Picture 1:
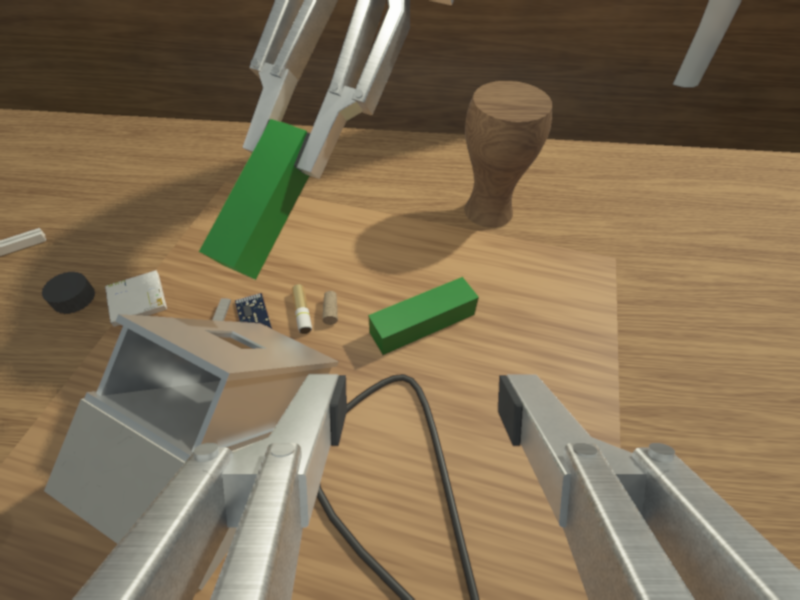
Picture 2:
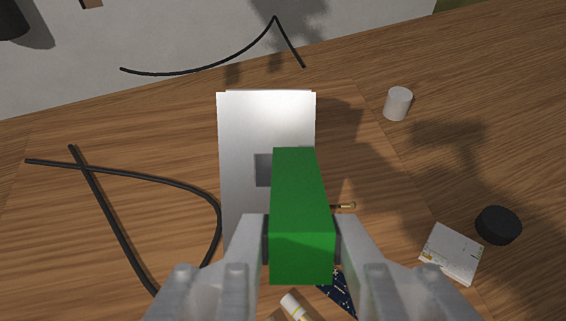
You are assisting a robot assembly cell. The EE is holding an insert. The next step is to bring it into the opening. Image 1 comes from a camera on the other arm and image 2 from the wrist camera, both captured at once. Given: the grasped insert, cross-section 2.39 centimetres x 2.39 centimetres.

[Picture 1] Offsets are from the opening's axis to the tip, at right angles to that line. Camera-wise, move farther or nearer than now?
Farther

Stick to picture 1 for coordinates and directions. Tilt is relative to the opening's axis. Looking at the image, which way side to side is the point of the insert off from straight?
Left

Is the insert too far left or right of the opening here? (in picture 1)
left

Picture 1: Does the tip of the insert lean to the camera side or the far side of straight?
It leans to the camera side, by 9°.

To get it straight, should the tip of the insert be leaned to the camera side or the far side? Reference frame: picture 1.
Lean it 9° to the far side.

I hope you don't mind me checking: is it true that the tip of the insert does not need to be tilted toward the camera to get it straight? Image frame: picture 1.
Yes
